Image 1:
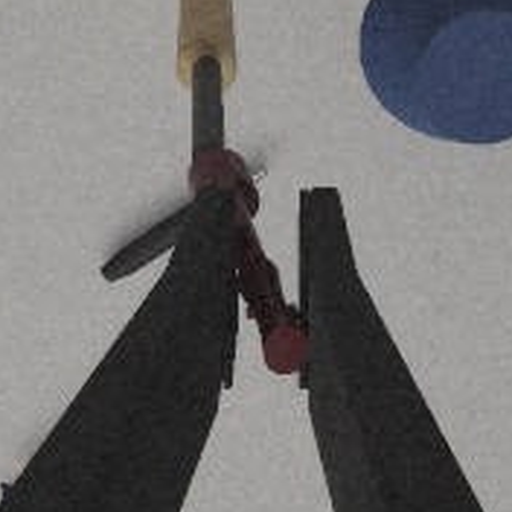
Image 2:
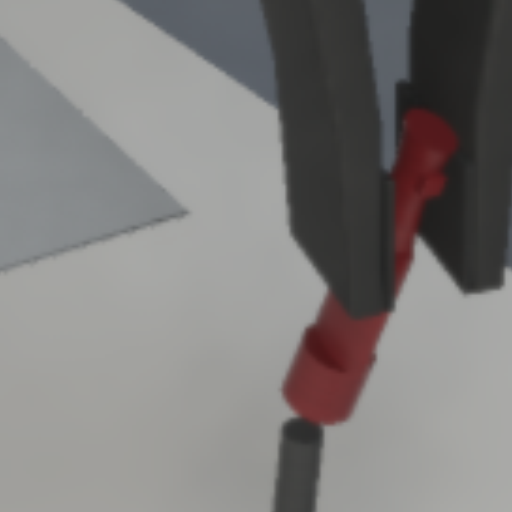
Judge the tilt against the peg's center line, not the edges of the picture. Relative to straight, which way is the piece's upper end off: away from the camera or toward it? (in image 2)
Its upper end is off toward the camera.
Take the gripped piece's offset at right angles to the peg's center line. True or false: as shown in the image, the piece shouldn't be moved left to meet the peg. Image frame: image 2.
False
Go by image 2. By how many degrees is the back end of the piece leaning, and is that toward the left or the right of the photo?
13°, toward the right.
